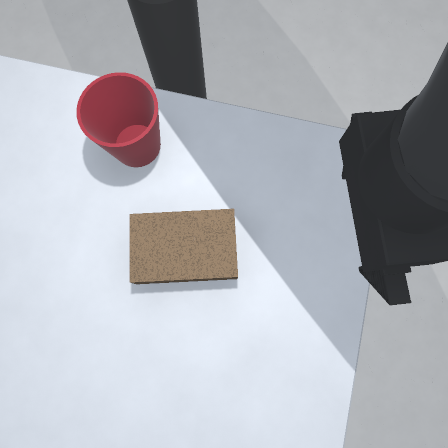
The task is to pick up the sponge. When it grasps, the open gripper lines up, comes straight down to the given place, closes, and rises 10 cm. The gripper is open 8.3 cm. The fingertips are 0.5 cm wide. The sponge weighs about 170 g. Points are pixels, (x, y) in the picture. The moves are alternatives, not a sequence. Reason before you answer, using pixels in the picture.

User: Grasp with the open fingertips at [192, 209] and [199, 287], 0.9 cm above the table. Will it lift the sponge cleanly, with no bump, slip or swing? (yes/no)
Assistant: Way in: clear.
The fingers overlap it by 2.1 cm from their tips.
Width at the pads: 6.8 cm
Once gripped, the pads press on it head-on.
Weight: about 170 g
Center of mass: [184, 247], 1.1 cm horizontally from the middle of where it's gripped
The pads can hold that.
Answer: yes

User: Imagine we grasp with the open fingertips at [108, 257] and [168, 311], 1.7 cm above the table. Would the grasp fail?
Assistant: Way in: clear.
The fingers overlap it by 1.3 cm from their tips.
They meet a corner or a slope.
That's too steep for friction to hold.
Answer: Yes
